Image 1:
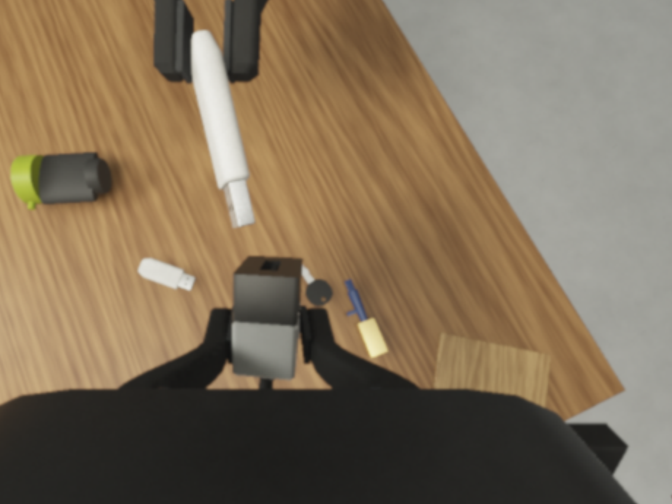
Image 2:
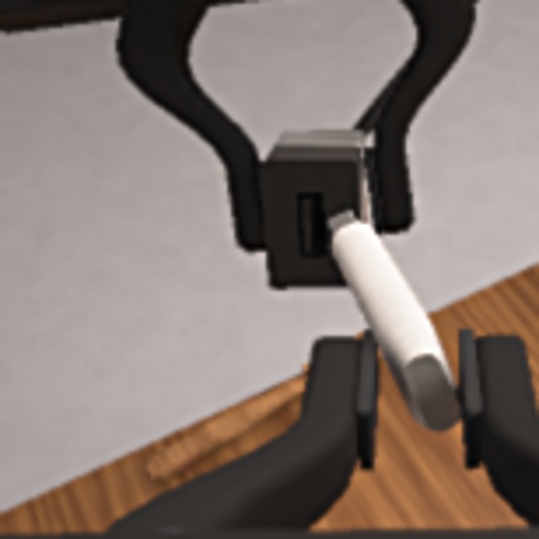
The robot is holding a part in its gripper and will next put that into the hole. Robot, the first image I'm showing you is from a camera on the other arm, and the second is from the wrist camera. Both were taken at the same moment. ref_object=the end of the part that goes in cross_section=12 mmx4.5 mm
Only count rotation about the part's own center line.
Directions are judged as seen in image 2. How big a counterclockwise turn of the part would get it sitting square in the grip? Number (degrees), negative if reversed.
-20
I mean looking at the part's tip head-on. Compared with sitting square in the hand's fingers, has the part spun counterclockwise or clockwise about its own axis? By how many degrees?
20° clockwise
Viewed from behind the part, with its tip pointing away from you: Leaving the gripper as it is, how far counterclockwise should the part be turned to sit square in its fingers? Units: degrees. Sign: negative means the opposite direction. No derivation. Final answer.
-20
